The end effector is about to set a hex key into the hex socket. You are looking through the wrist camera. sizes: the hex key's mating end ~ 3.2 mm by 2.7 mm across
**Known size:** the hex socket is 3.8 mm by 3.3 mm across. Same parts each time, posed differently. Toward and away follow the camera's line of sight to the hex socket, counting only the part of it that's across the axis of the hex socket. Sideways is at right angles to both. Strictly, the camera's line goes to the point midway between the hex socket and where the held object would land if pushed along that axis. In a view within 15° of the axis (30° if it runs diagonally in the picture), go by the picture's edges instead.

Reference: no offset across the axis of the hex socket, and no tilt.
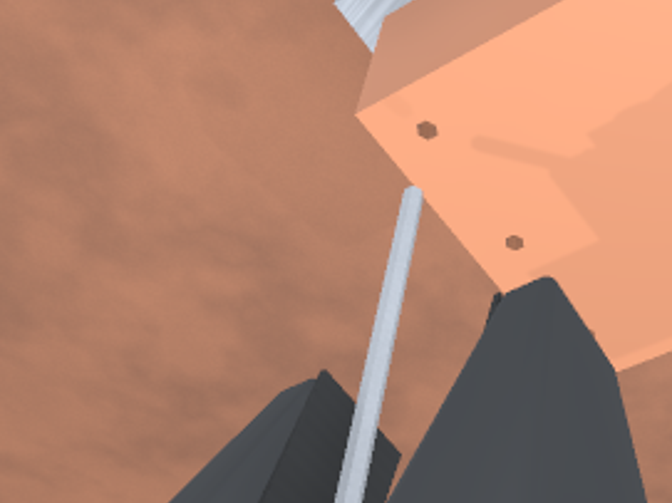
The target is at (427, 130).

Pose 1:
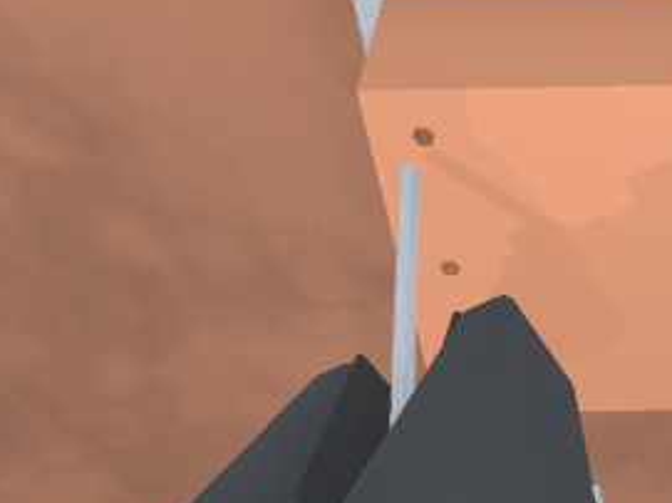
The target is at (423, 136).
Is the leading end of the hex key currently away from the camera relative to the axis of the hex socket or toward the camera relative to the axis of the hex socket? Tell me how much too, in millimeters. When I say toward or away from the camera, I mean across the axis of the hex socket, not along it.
Away, 1.8 mm
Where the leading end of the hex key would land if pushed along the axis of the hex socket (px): (415, 143)

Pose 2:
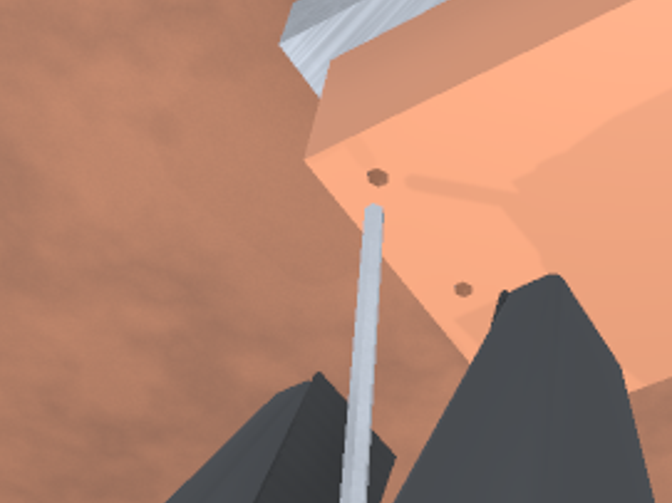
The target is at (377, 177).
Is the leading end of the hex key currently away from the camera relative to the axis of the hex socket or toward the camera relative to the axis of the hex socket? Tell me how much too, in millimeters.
Toward, 0.9 mm
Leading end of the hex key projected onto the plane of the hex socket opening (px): (381, 174)

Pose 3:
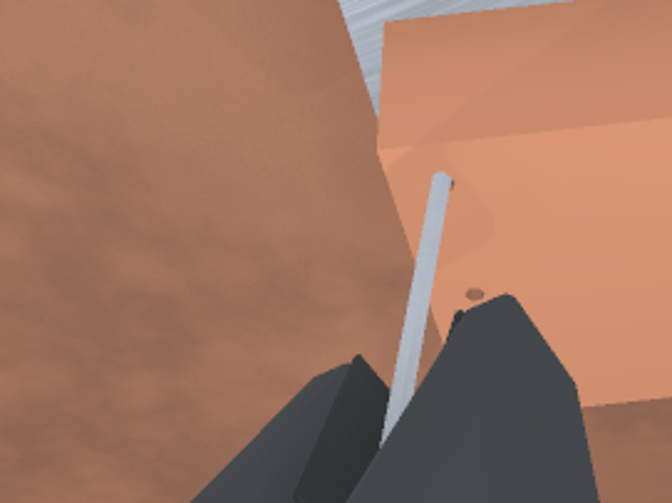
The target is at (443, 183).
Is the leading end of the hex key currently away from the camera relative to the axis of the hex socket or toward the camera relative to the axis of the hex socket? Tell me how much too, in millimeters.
Toward, 5.3 mm
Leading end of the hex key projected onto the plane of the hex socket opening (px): (441, 157)

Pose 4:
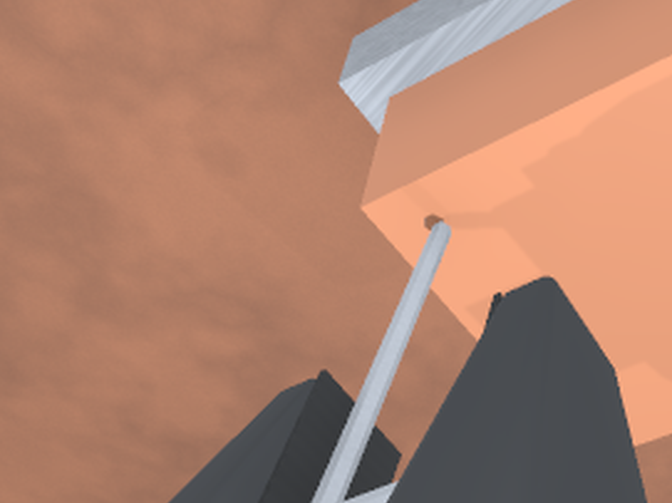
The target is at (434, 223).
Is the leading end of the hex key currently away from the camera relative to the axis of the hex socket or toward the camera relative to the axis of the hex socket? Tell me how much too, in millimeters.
Toward, 1.3 mm
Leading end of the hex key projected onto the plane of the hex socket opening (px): (444, 219)

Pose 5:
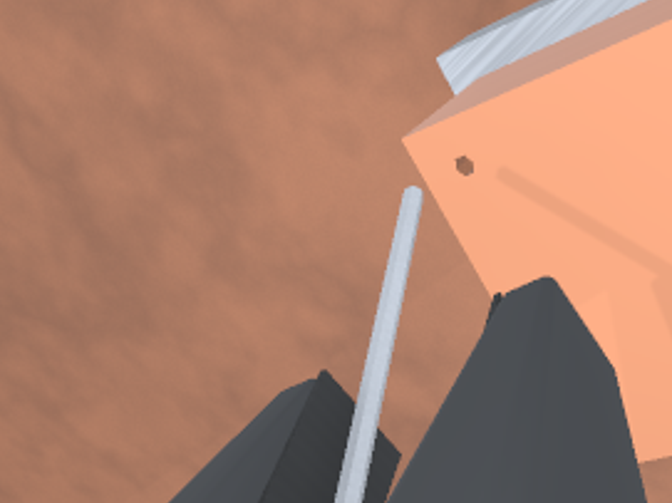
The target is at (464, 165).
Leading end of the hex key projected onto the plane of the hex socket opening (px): (457, 153)

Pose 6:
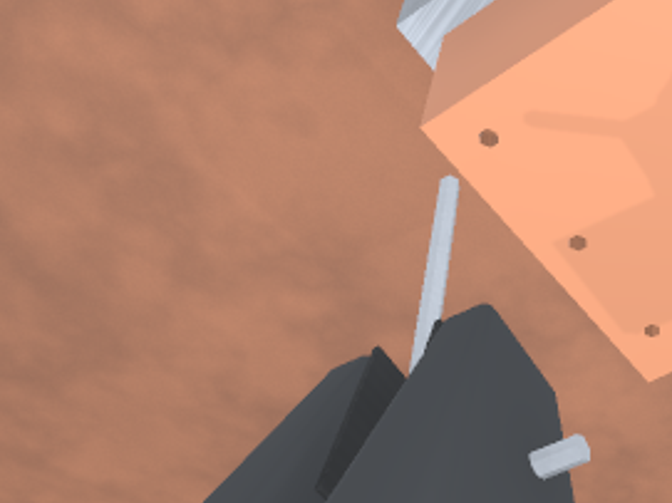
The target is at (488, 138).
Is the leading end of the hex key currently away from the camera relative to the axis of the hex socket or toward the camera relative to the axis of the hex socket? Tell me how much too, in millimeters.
Toward, 4.6 mm
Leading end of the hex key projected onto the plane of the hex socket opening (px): (466, 107)

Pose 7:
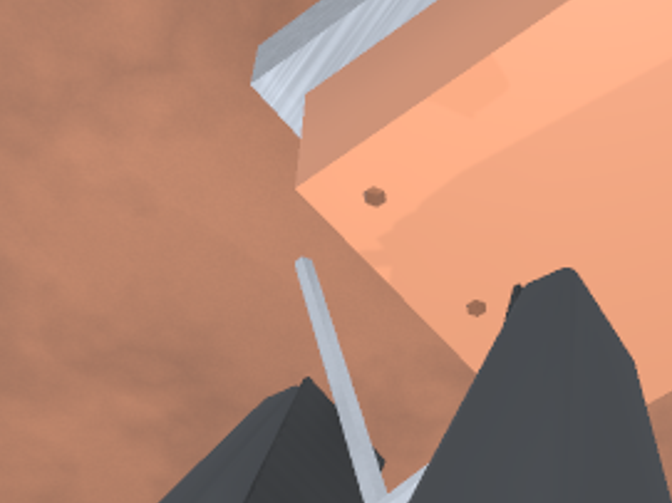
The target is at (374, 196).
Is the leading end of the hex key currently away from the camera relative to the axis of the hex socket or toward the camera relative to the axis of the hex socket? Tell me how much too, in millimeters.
Away, 13.6 mm
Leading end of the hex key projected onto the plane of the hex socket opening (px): (304, 263)
